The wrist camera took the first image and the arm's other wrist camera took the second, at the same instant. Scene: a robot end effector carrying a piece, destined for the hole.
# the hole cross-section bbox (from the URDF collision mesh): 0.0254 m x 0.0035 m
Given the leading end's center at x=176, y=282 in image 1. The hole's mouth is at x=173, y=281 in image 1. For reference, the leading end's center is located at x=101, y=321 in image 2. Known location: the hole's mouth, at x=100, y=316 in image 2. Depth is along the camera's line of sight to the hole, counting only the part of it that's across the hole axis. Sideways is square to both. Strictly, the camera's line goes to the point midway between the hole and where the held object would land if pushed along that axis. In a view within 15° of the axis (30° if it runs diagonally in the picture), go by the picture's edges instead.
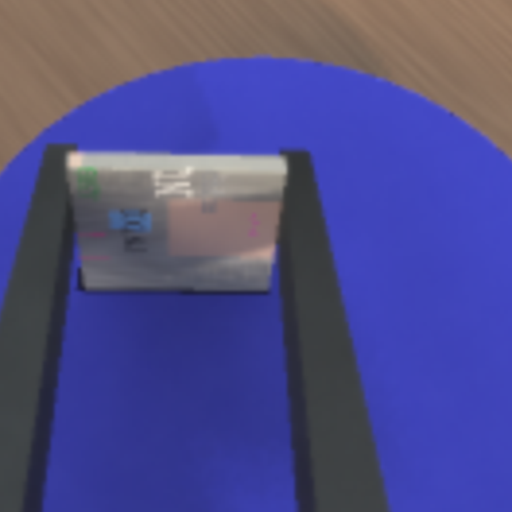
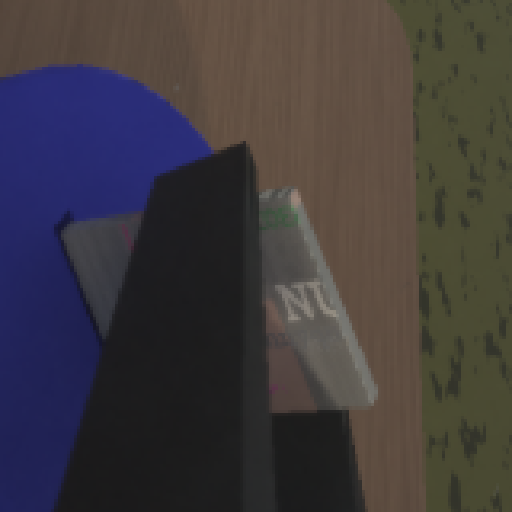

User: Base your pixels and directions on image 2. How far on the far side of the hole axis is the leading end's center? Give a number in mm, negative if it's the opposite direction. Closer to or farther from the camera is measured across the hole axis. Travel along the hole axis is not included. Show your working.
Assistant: Image 2: leading end at x=101, y=321, hole at x=100, y=316
Image 1: leading end at x=176, y=282, hole at x=173, y=281
Let g be the gap along the axis, d the offset away from image 2's camera, and s the offset downward in image 2
s ≈ 0.5 mm
In image 2 it looks 0.2 mm out along the axis: 0.77 g + 0.64 d = 0.2
In image 1 it looks 0.4 mm across the axis (right is positive): 0.55 d + 0.83 s = 0.4
Solving: g = 0.3 mm, d = 0.0 mm
Answer: 0.0

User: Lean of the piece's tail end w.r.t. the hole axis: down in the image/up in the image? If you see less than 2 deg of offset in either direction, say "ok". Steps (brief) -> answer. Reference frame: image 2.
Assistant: Leading end at x=101, y=321
30 mm back along its center line: x=318, y=296
If it were straight, that would be at x=318, y=300
The difference has a component of 3.5 px up in the image
At about 10.7 px/mm, that's 3.5 / 10.7 = 0.3 mm
Its tail end leans asin(0.3 / 30) = 1° that way, so its leading end points down in the image
Answer: ok

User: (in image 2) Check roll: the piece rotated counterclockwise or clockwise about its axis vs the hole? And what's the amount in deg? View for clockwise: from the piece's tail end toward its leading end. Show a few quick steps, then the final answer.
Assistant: Across its leading end, its midline runs from x=64, y=228 to x=139, y=414
Matched to the hole, that would run from x=64, y=228 to x=139, y=414
So it's rolled about 0°
Answer: 0 deg

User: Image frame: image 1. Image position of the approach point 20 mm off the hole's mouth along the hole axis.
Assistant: x=175, y=211

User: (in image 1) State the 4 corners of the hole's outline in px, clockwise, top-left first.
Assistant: x=77, y=267, x=269, y=271, x=270, y=295, x=76, y=291

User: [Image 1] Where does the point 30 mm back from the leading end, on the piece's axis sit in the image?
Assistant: x=176, y=170

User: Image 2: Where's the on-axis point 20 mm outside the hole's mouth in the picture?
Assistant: x=239, y=302

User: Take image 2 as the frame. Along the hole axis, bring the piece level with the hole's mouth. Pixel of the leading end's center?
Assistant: x=100, y=321

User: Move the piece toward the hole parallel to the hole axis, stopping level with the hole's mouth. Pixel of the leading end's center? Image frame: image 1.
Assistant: x=176, y=283
